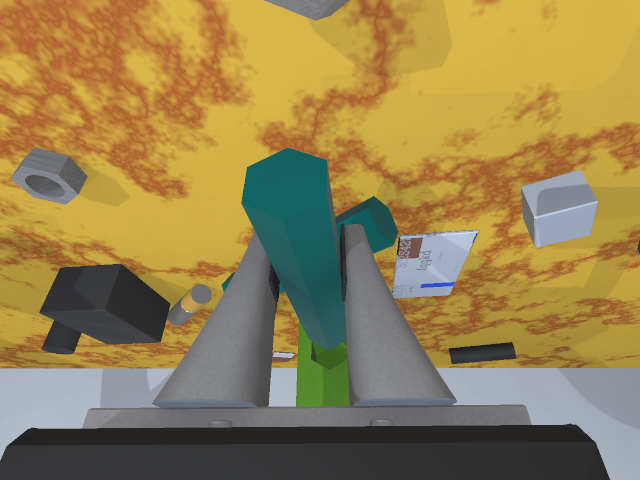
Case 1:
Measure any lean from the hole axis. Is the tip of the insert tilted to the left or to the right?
The tip is tilted to the right.
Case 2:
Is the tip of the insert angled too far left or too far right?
Too far right
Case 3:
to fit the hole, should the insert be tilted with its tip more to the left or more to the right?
left
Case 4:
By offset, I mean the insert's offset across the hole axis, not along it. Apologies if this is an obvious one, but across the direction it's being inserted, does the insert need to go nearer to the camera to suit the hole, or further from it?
nearer
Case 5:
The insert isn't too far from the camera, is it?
Yes, it is.
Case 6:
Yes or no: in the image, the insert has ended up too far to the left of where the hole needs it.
No
